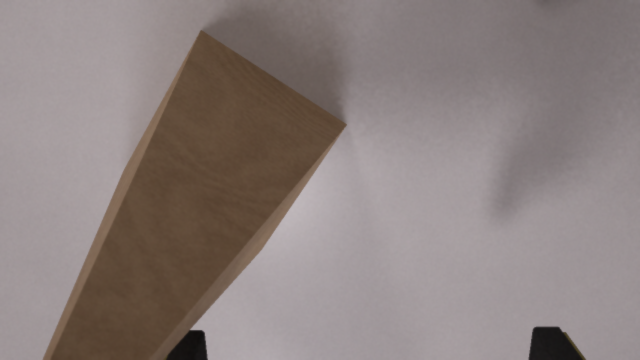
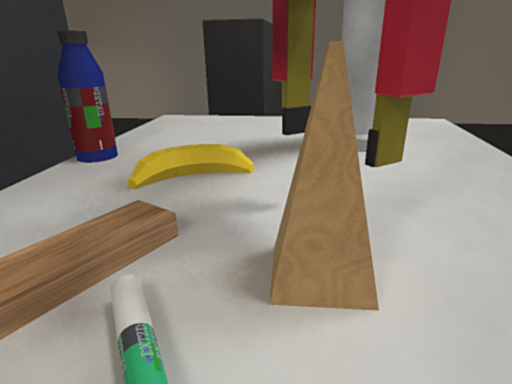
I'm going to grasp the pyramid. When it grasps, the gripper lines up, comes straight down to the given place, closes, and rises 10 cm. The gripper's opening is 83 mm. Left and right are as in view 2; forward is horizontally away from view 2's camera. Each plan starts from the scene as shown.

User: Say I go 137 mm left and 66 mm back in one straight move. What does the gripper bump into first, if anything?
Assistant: The pyramid

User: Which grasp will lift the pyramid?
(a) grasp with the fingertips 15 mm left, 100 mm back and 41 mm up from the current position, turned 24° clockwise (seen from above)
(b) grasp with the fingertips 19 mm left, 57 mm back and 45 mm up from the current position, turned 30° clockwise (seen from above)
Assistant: (b)

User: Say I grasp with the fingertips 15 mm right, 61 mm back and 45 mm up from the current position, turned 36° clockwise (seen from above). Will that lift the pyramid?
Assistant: No

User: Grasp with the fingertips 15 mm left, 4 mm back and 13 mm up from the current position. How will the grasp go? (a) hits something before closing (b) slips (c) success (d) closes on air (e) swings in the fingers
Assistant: a

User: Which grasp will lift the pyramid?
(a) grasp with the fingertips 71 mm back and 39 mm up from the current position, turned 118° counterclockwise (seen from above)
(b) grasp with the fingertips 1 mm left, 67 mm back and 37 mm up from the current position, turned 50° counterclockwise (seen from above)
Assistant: (b)

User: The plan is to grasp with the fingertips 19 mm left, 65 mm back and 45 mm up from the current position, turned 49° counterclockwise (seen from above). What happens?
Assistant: It's held firmly, and lifts cleanly.
